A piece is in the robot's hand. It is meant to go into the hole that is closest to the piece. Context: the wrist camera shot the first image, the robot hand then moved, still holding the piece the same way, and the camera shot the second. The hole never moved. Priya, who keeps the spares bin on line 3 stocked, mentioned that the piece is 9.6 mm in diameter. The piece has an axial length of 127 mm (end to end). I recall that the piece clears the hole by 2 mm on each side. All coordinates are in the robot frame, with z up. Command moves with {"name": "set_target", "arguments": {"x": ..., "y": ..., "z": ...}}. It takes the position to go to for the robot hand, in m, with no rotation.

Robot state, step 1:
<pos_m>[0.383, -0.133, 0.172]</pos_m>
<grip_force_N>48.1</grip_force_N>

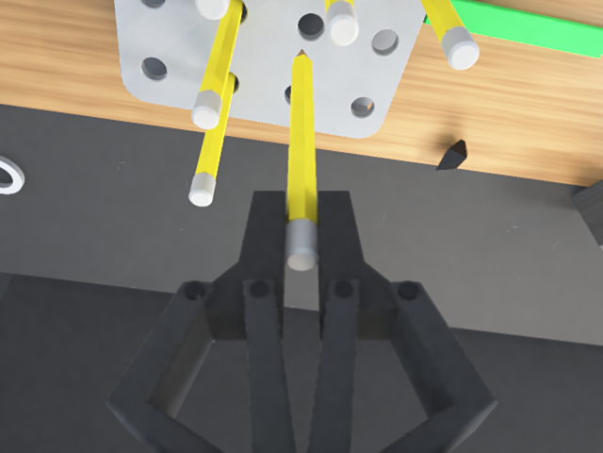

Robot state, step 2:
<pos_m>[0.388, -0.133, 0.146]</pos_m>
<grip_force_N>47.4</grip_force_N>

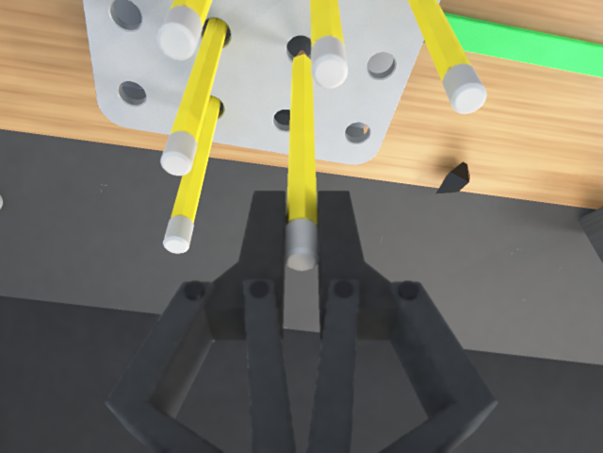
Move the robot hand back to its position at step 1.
{"name": "set_target", "arguments": {"x": 0.383, "y": -0.133, "z": 0.172}}
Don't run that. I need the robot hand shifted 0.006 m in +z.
{"name": "set_target", "arguments": {"x": 0.388, "y": -0.133, "z": 0.152}}
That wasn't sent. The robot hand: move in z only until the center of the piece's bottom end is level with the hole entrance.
{"name": "set_target", "arguments": {"x": 0.388, "y": -0.133, "z": 0.145}}
